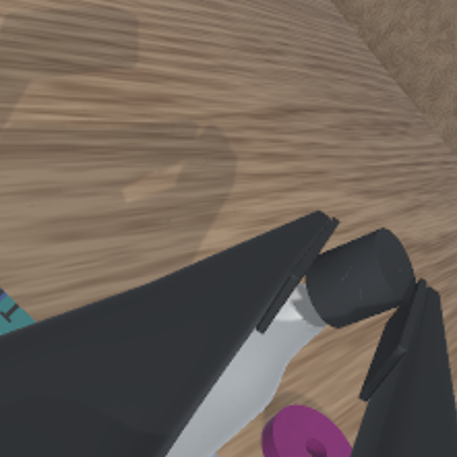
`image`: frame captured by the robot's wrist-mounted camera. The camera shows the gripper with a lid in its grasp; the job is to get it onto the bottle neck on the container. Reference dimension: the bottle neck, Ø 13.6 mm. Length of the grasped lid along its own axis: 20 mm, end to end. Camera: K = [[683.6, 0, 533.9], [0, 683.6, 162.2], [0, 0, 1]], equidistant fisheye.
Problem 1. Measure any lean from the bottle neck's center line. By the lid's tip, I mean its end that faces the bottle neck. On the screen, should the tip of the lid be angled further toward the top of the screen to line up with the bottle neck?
No
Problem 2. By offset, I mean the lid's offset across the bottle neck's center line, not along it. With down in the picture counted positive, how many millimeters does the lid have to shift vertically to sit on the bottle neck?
-1.0 mm
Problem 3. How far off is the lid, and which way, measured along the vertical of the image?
1.0 mm toward the bottom
